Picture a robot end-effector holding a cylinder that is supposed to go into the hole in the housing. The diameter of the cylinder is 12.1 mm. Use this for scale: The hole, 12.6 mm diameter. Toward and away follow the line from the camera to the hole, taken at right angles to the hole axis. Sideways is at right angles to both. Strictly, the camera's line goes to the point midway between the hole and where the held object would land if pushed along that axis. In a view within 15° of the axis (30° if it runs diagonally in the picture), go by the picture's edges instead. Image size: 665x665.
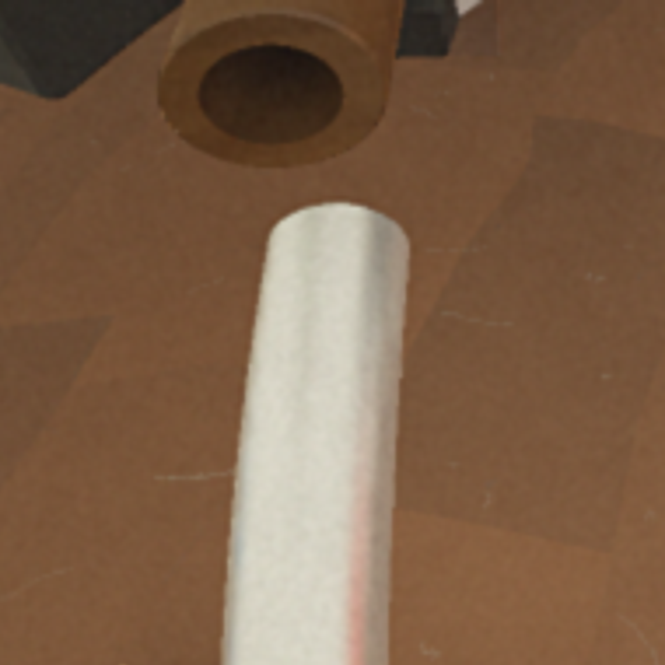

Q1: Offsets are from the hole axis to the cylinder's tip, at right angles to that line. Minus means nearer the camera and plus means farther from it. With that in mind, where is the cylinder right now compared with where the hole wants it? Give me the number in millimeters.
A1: +6.4 mm

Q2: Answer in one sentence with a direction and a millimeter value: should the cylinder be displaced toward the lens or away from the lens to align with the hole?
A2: It should be displaced 6.4 mm toward the lens.

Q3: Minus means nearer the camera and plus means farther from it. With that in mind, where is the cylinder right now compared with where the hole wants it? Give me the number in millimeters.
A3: +6.4 mm

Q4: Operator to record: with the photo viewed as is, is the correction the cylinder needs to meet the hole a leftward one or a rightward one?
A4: Leftward
